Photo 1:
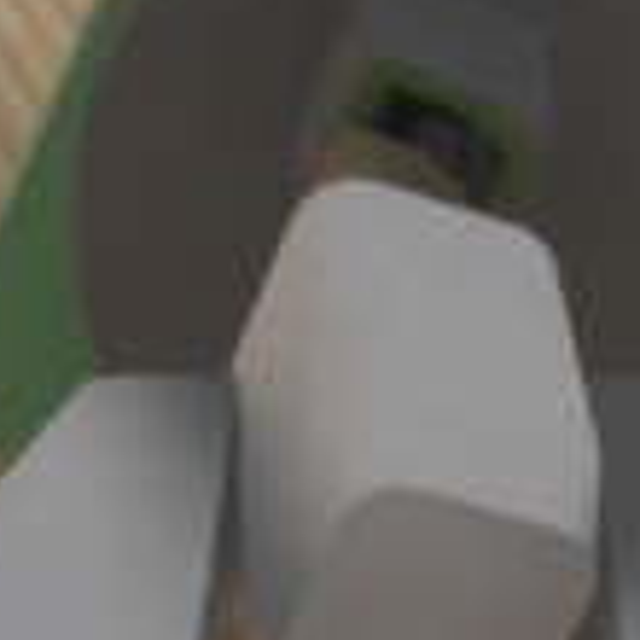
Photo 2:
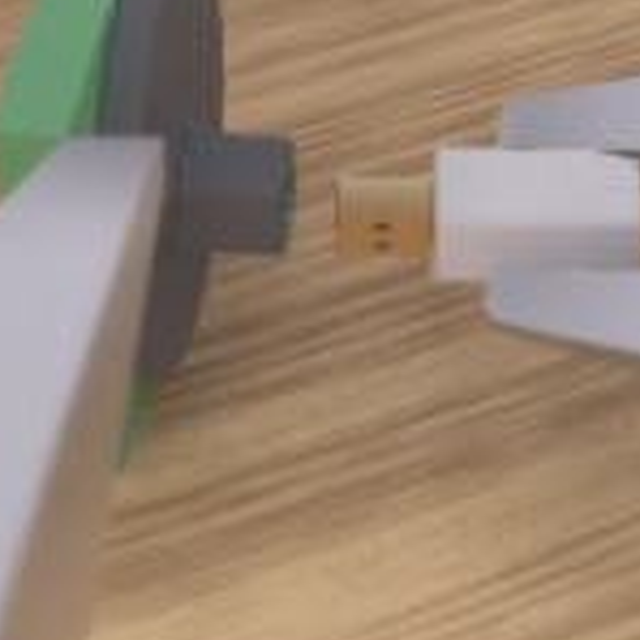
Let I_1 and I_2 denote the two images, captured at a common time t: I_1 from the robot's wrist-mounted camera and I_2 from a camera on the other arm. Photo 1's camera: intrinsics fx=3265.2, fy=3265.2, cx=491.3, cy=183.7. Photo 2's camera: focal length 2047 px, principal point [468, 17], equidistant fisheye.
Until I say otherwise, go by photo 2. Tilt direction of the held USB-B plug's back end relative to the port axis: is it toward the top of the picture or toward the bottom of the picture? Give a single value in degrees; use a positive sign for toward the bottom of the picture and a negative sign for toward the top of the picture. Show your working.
Leading end at [337, 214]
30 mm back along its center line: [576, 215]
If it were straight, that would be at [576, 229]
The difference has a component of 14.1 px toward the top of the picture
At about 7.99 px/mm, that's 14.1 / 7.99 = 1.8 mm
Its back end leans asin(1.8 / 30) = 3° that way, so its leading end points toward the bottom of the picture
Final answer: -3
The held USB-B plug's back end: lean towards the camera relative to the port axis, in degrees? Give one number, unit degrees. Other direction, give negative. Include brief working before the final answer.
If it were straight, the held USB-B plug would be seen about 83° from end-on
It's seen about 87° from end-on
Its back end leans 87 - 83 = 4° further from the camera, so its leading end points nearer to the camera
Final answer: -4
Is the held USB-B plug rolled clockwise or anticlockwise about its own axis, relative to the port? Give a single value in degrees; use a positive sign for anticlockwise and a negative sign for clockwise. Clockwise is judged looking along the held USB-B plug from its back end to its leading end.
3
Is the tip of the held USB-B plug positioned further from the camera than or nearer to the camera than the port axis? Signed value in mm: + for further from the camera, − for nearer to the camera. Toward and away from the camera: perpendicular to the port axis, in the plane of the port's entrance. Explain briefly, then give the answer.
Photo 2: leading end at [337, 214], port at [288, 197]
Photo 1: leading end at [376, 207], port at [421, 177]
Let g be the gap along the axis, d the offset away from photo 2's camera, and s the offset downward in photo 2
s ≈ 1.7 mm
In photo 2 it looks 6.2 mm out along the axis: 0.99 g + 0.14 d = 6.2
In photo 1 it looks 1.6 mm out along the axis: 0.41 g + 0.85 d + 0.32 s = 1.6
Solving: g = 6.5 mm, d = -1.9 mm
Final answer: -1.9
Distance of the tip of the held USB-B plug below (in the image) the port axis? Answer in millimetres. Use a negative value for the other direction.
1.7
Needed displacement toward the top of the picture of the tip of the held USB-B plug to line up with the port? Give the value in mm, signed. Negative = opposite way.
1.7
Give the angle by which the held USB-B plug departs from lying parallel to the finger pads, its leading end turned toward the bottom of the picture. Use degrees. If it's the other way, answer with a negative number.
5
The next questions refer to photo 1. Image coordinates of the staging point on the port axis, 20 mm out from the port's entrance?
[420, 349]
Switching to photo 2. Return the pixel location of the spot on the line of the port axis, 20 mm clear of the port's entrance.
[446, 207]
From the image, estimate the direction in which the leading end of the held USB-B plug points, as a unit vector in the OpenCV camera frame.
[-1.00, -0.01, -0.02]
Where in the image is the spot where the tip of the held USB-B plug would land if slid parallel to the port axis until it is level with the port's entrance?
[285, 210]
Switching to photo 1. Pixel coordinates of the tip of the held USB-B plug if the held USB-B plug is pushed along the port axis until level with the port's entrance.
[377, 156]
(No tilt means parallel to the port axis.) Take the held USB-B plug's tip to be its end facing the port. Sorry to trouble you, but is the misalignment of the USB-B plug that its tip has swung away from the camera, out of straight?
No
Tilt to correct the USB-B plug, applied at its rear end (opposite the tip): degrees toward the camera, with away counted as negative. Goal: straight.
2°
